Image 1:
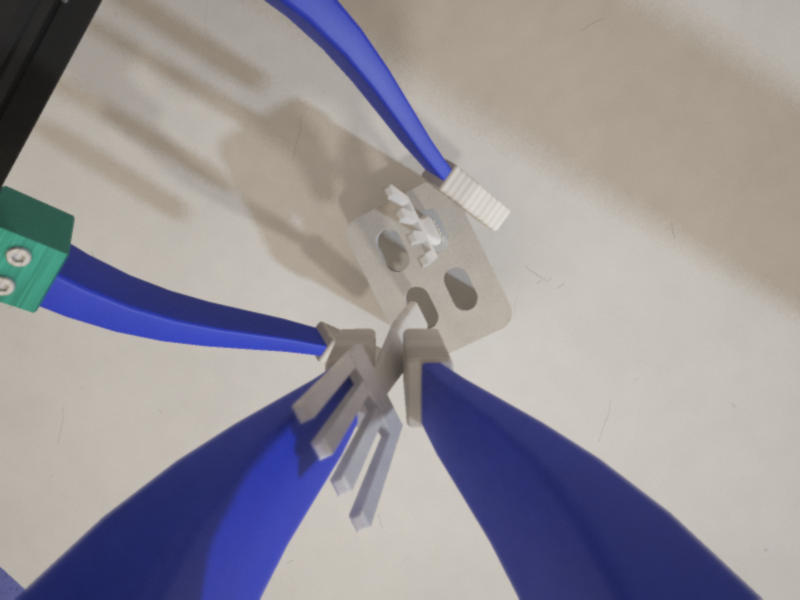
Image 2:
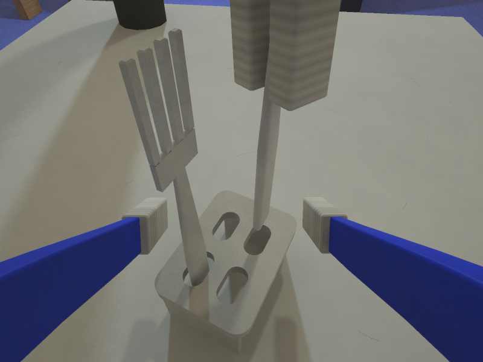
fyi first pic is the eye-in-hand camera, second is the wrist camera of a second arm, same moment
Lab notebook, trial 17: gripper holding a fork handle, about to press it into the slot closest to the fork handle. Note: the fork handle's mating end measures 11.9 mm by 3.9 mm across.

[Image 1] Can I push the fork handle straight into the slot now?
Yes. It's lined up and straight, so push it straight in.
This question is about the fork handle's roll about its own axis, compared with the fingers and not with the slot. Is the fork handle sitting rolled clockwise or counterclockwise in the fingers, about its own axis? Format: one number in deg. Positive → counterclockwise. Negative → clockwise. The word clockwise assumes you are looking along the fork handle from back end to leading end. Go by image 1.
27
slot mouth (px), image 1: (421, 308)
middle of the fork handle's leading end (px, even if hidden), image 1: (418, 314)
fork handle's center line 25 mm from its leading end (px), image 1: (412, 325)
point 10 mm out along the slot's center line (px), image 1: (419, 311)
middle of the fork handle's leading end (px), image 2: (260, 224)
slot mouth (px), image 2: (257, 239)
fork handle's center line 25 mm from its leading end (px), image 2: (263, 188)
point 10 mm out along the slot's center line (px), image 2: (258, 227)
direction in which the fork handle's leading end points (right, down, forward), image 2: [-0.01, 0.67, 0.74]
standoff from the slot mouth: 13 mm
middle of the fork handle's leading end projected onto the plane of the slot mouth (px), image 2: (258, 239)
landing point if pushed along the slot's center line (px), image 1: (420, 309)
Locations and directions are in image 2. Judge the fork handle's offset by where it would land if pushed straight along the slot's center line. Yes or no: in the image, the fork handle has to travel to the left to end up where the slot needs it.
Yes
